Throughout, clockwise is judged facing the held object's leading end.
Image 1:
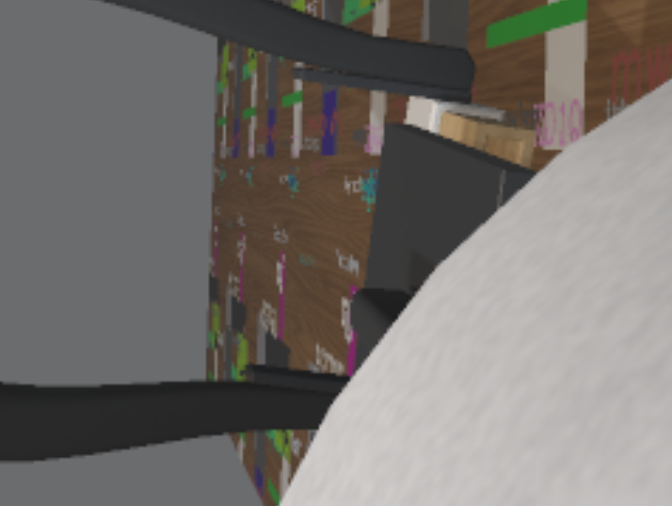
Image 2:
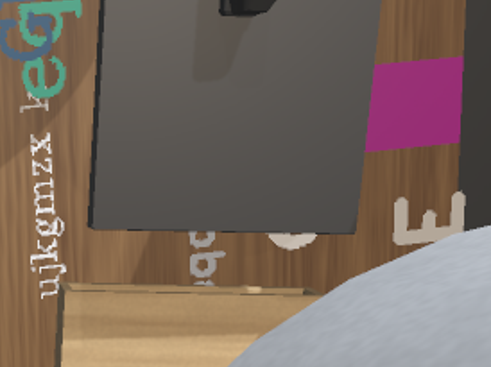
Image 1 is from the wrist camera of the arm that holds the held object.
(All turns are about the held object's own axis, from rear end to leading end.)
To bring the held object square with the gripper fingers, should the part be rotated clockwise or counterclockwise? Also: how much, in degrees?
clockwise, 5°
